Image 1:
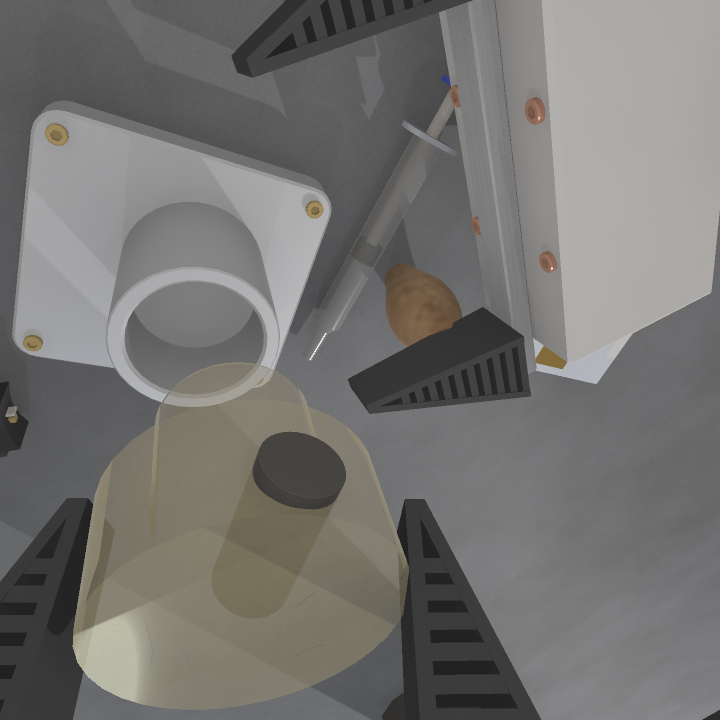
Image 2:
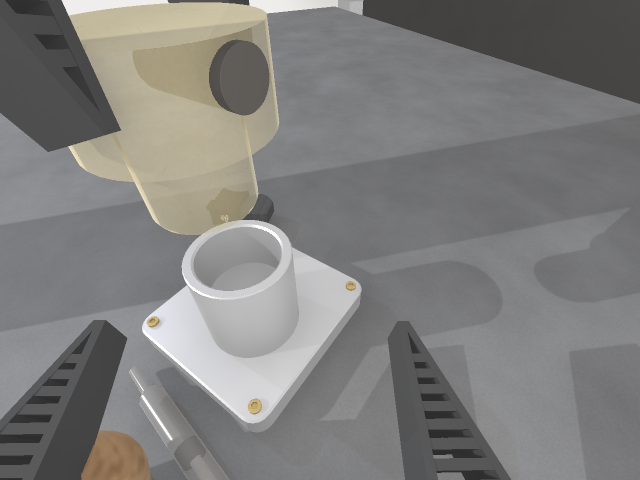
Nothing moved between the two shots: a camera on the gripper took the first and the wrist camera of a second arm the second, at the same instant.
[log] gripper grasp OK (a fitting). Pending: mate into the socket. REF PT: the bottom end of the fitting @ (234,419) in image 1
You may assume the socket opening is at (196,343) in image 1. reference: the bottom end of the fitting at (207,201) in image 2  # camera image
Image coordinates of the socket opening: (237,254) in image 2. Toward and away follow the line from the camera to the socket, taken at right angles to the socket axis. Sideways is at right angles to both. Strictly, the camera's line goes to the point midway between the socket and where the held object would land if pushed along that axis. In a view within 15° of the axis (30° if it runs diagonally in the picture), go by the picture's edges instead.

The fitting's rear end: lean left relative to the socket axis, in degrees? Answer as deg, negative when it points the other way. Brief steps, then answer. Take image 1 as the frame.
Leading end at (234,419)
30 mm back along its center line: (247,548)
If it were straight, that would be at (247,547)
The difference has a component of 0.4 px left
At about 6.7 px/mm, that's 0.4 / 6.7 = 0.1 mm
Its rear end leans asin(0.1 / 30) = 0° that way
=> 0
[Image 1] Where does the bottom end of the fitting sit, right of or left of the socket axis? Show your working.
Leading end at (234,419), socket at (196,343)
Gap along the axis ≈ 27.7 mm
Pushed straight in, it lands at (225,341)
Its miss has a component of 29.3 px right
Scale that way ≈ 4.49 px/mm
Offset = 29.3 / 4.49 = 6.5 mm
=> Right
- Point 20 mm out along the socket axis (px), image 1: (198,397)
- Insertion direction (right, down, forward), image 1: [-0.25, -0.57, 0.79]
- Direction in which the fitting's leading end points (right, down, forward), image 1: [-0.24, -0.57, 0.78]
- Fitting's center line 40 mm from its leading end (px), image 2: (152,36)
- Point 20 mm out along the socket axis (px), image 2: (225,209)
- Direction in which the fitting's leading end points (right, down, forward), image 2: [0.03, 0.72, 0.69]
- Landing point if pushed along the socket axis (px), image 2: (228,267)
